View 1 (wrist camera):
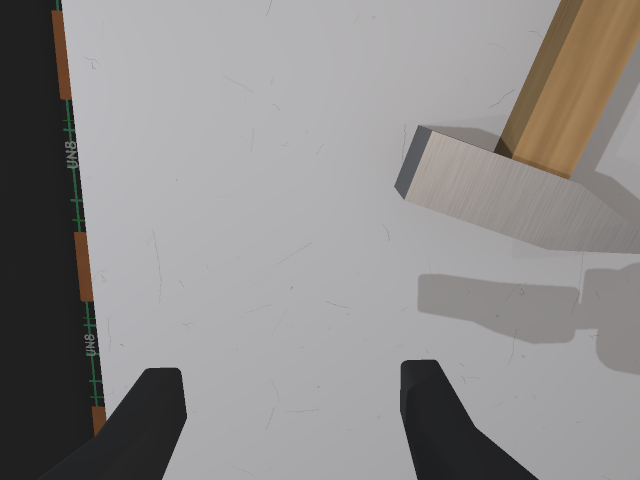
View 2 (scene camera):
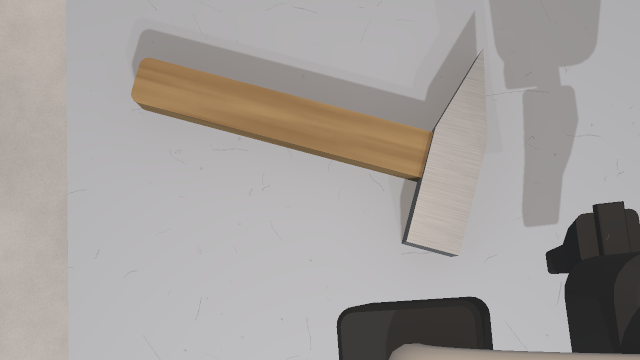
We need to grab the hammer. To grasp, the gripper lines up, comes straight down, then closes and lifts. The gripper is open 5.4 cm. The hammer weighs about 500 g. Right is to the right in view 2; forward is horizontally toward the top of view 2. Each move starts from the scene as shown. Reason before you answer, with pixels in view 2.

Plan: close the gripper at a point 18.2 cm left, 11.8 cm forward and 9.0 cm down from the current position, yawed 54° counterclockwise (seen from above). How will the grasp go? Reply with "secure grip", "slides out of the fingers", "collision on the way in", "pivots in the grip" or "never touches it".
Open fingertips: (123, 71) and (213, 122)
Their height above the table: 0.9 cm
Way in: a finger hits the hammer at (235, 109).
Answer: collision on the way in

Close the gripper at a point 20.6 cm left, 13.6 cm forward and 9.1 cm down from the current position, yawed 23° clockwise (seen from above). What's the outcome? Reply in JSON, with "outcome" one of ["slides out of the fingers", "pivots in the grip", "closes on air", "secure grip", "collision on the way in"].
Open fingertips: (108, 113) and (140, 16)
Their height above the table: 0.7 cm
Way in: clear.
Between the pads: nothing. They close 0.3 cm to the side of it.
Answer: {"outcome": "closes on air"}
